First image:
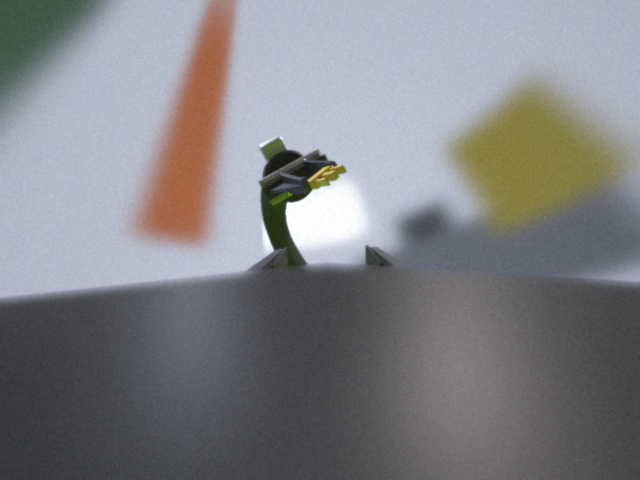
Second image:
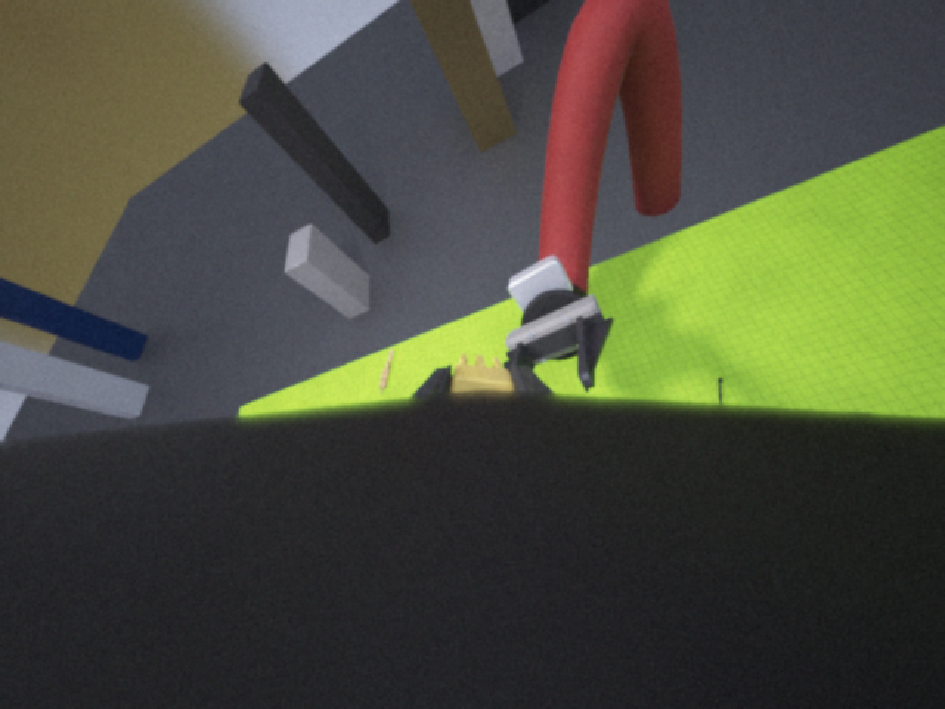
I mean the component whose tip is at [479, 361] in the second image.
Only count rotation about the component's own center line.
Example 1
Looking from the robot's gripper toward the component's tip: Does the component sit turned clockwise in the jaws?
yes
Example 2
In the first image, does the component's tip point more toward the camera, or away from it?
toward
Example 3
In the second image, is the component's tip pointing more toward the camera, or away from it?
away
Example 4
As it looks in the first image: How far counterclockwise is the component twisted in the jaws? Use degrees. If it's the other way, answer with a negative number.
8
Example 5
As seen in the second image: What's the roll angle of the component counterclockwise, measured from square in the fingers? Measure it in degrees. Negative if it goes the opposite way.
-8
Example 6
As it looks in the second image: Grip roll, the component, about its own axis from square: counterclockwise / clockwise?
clockwise
